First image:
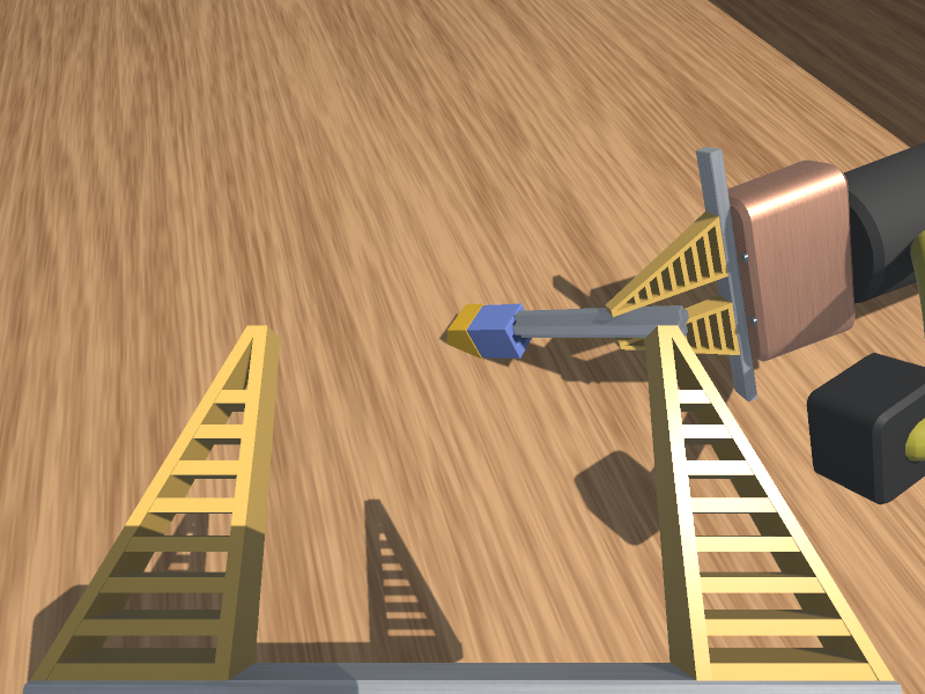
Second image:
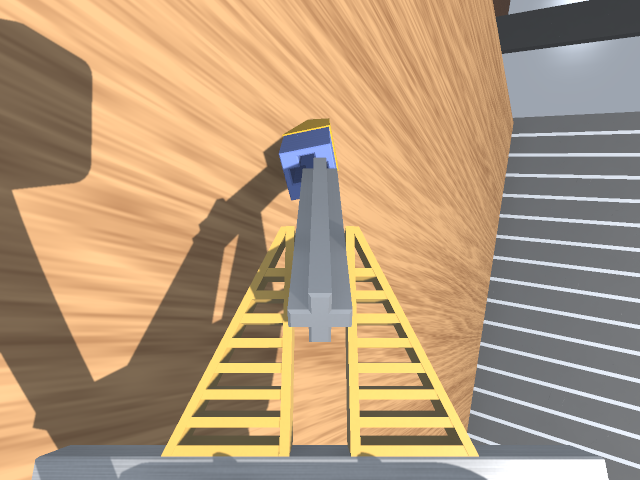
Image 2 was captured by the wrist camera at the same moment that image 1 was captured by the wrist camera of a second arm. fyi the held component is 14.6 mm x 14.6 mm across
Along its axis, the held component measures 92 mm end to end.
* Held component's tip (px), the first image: (519, 324)
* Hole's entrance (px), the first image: (521, 331)
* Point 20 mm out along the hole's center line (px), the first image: (552, 330)
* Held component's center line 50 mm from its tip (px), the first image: (601, 323)
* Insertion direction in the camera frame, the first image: [-0.78, -0.01, 0.63]
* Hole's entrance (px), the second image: (309, 173)
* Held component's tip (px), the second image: (319, 173)
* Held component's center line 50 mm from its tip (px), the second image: (319, 230)
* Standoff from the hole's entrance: 0 mm
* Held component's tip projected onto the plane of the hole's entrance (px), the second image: (319, 173)
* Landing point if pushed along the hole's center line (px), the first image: (519, 324)
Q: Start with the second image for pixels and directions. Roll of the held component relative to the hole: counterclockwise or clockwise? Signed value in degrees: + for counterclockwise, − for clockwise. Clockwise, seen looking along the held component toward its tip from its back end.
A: -12
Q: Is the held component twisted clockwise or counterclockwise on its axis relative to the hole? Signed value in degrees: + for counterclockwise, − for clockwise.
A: -12
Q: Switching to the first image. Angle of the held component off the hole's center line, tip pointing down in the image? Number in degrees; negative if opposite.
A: 0
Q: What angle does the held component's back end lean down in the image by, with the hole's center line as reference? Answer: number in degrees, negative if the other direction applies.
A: 0
